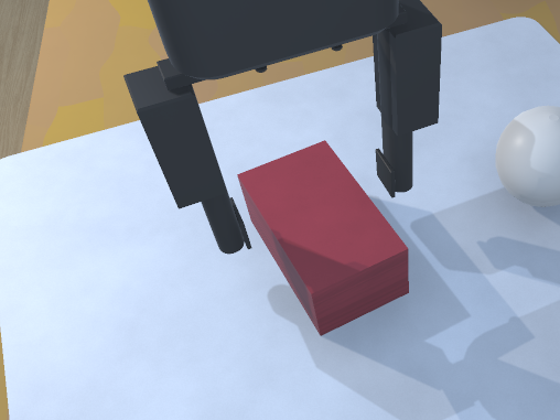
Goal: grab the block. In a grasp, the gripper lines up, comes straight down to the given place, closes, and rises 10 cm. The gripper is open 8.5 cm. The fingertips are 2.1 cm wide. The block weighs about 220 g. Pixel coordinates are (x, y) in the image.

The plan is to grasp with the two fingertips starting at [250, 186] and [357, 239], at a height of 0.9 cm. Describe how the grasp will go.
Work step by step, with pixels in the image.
Way in: a finger hits the block at [346, 216].
Answer: A finger hits the block on the way in.
